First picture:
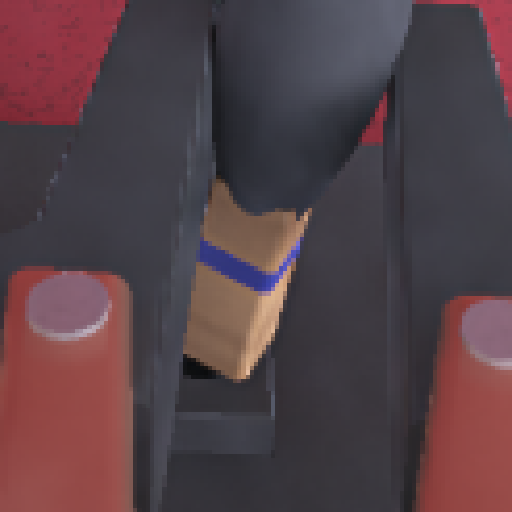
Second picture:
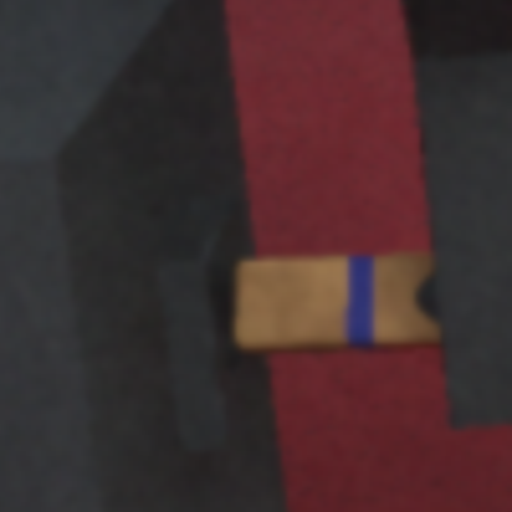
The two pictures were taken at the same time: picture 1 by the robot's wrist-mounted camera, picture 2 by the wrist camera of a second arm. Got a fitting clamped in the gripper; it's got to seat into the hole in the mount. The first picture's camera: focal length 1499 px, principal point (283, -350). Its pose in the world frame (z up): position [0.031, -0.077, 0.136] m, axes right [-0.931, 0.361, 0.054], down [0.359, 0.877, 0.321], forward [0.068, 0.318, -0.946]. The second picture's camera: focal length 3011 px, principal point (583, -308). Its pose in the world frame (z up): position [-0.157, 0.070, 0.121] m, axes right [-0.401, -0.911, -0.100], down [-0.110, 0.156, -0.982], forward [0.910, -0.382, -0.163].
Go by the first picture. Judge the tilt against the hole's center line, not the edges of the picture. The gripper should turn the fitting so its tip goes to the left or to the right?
So the tip goes to the right.

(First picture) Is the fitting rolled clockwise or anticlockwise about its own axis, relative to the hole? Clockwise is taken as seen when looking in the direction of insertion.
clockwise

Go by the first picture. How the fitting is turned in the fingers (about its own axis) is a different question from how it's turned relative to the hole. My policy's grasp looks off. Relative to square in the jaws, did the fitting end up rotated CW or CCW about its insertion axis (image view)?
CW

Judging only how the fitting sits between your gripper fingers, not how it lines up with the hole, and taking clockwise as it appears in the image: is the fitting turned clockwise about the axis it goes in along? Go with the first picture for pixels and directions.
Yes

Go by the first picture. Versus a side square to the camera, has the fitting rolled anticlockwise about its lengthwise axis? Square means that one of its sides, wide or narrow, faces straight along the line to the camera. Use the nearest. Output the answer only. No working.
no

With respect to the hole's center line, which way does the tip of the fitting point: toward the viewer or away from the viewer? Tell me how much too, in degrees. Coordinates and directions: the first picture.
0.0°

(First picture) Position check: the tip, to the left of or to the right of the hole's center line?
right

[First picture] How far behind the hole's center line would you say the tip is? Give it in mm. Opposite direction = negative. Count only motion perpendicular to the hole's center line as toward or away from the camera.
-1.6

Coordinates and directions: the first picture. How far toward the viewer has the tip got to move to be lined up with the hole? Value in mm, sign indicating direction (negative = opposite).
-1.6
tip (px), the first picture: (222, 339)
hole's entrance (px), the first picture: (179, 341)
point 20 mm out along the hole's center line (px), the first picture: (202, 140)
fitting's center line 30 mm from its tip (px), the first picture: (308, 32)
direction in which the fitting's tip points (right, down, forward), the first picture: [-0.23, 0.92, 0.31]
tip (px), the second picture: (250, 307)
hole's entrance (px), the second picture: (233, 317)
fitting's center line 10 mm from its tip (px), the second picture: (372, 303)
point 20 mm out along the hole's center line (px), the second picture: (480, 299)
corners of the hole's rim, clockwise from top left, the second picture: (236, 254), (247, 344), (230, 381), (218, 289)
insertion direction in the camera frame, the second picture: [-0.99, 0.09, 0.08]
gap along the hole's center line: 2.2 mm
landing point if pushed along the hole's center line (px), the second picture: (223, 309)
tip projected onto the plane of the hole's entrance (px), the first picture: (219, 360)
